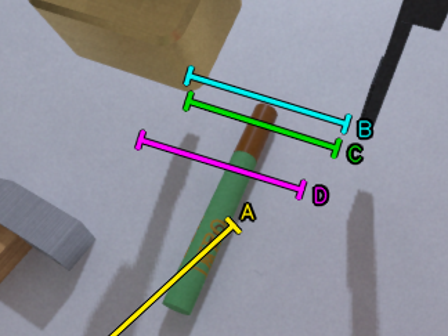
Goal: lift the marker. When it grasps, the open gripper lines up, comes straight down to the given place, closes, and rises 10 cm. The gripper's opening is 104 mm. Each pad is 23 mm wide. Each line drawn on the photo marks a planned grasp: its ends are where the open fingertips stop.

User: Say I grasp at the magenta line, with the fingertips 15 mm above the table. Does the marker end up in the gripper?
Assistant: No
